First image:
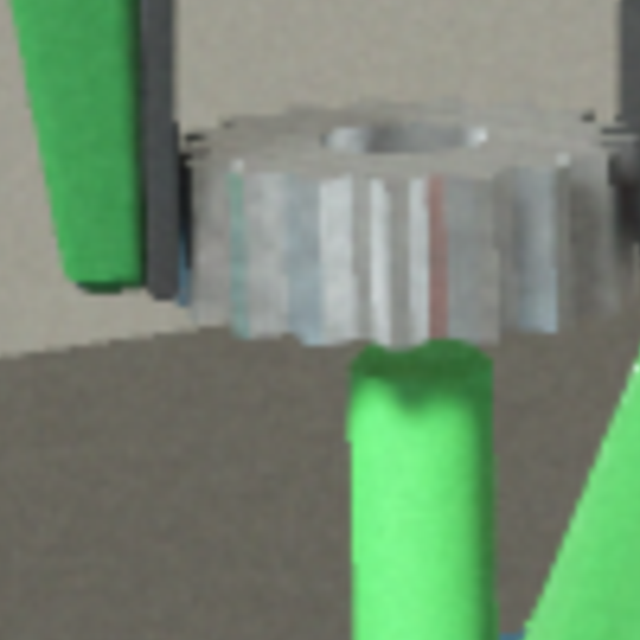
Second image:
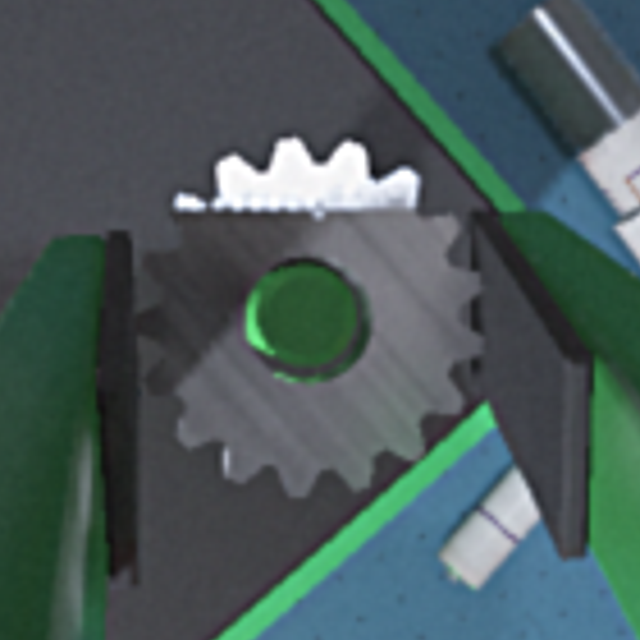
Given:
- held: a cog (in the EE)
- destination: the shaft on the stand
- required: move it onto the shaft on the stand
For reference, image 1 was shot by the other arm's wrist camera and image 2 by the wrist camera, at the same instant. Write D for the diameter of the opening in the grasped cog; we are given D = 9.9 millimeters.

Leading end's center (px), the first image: x=407, y=294
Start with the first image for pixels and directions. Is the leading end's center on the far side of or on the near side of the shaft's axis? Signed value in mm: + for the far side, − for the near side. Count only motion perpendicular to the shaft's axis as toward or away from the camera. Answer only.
-0.1
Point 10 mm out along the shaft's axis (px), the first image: x=416, y=183
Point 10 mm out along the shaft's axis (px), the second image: x=316, y=317
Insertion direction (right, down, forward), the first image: [0.02, 0.99, 0.14]
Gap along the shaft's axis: 3.3 mm
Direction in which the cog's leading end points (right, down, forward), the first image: [0.02, 0.99, 0.14]
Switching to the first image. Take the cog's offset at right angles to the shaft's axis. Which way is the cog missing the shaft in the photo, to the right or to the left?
It's missing it to the left.
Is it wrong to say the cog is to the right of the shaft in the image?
Yes
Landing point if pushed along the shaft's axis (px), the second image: x=299, y=317
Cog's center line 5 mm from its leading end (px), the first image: x=405, y=211
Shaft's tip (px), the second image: x=307, y=315
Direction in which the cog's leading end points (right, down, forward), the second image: [0.04, 0.04, 1.00]
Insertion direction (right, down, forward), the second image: [0.04, 0.04, 1.00]
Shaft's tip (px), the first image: x=420, y=349
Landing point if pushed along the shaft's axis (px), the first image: x=409, y=350
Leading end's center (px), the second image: x=302, y=317
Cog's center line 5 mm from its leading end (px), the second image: x=306, y=318
